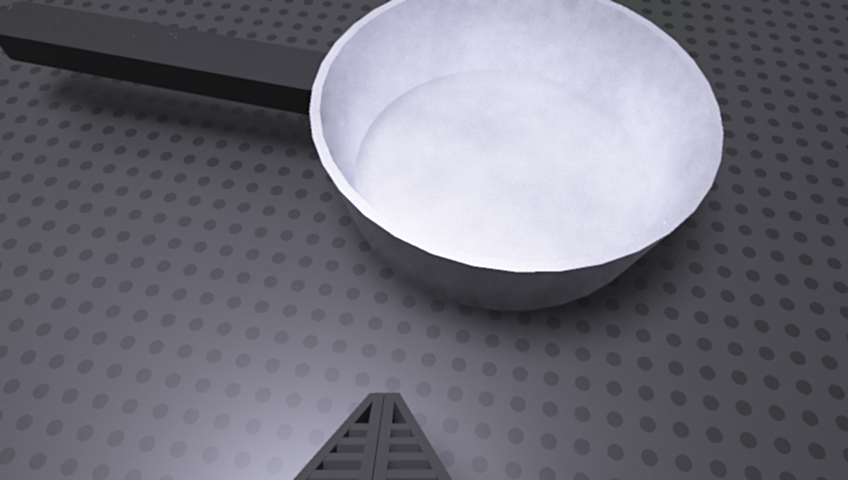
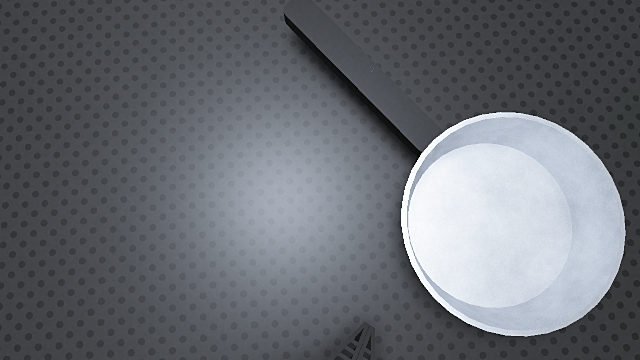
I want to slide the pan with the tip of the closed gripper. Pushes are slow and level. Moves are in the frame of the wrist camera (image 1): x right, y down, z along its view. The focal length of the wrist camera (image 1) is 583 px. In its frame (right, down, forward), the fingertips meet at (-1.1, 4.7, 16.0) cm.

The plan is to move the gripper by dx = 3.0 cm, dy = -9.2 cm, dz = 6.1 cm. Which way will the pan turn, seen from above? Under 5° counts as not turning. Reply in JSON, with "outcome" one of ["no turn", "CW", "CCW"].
{"outcome": "no turn"}
